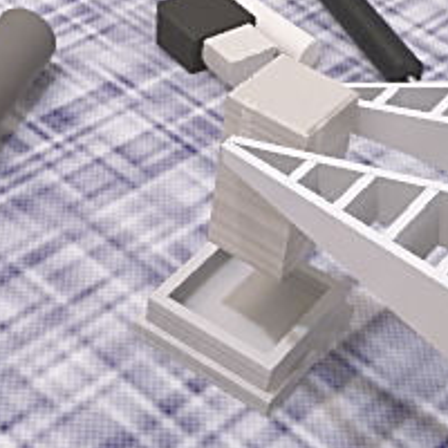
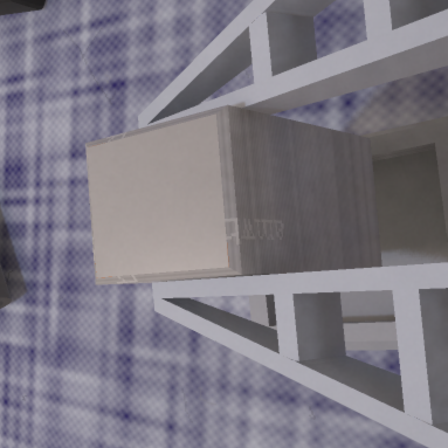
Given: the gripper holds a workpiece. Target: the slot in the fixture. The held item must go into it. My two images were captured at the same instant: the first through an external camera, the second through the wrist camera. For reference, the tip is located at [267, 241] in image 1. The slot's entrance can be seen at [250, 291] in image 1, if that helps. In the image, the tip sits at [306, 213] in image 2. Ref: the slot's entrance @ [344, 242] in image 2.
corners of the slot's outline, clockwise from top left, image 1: [166, 296], [234, 232], [331, 286], [266, 355]
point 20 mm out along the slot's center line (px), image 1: [261, 227]
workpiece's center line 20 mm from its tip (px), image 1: [279, 173]
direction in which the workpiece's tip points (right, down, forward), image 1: [-0.11, 0.72, 0.68]
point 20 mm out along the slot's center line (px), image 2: [288, 241]
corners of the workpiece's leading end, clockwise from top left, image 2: [245, 169], [366, 146], [377, 264], [253, 273]
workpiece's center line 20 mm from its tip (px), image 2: [241, 208]
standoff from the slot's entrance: 12.5 mm
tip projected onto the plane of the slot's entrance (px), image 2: [340, 216]
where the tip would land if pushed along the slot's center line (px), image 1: [260, 280]
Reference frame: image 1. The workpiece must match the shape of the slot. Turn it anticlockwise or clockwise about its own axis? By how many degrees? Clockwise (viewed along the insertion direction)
1 degree anticlockwise
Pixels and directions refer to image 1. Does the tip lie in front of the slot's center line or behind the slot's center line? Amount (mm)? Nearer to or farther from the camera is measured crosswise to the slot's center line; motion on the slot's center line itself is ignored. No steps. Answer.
4.0 mm behind
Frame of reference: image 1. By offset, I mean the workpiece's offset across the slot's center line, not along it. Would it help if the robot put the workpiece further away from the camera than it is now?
No
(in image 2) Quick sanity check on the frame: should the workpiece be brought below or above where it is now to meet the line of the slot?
Below
